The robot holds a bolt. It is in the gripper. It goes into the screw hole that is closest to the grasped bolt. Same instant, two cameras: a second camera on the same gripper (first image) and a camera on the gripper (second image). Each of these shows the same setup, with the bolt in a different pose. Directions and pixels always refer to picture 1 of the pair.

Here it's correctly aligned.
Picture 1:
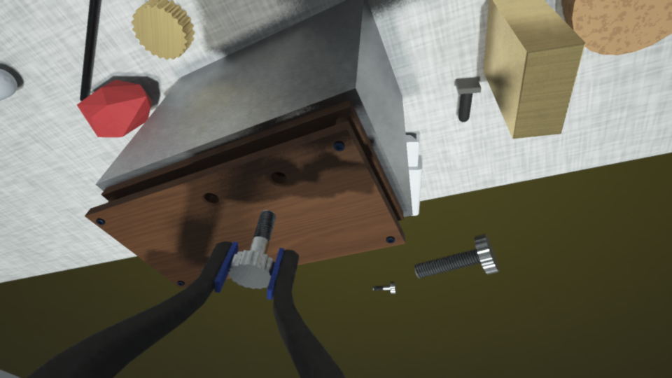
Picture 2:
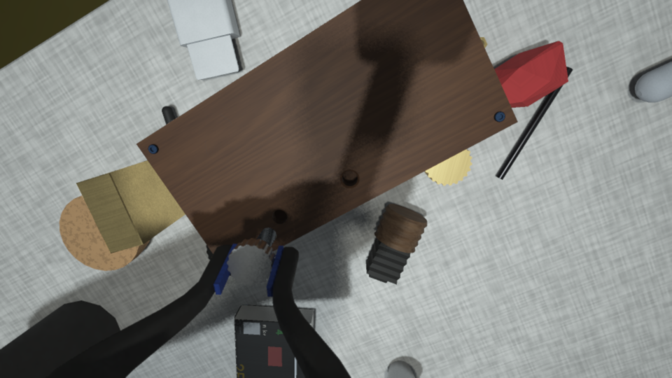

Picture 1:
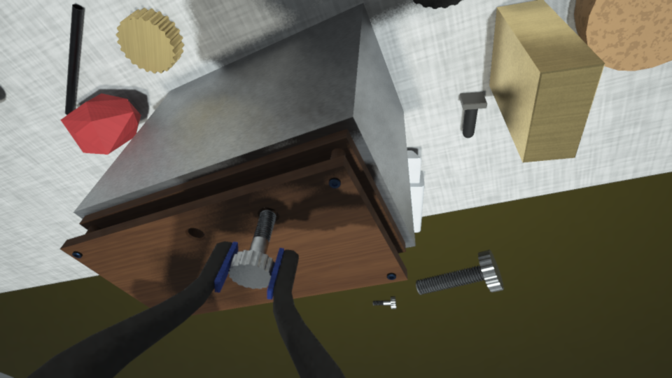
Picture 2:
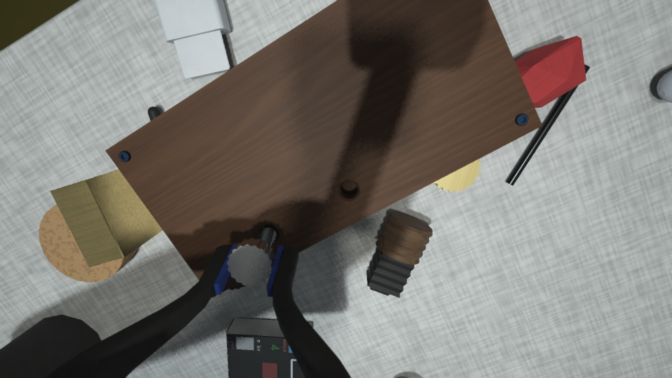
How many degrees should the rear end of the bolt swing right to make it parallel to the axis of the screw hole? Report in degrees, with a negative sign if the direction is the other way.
0
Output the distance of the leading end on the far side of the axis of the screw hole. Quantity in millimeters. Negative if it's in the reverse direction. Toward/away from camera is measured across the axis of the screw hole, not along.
-0.2
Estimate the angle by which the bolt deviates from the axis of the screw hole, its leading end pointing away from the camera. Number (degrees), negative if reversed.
0
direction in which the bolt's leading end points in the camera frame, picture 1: [0.08, -0.70, 0.71]
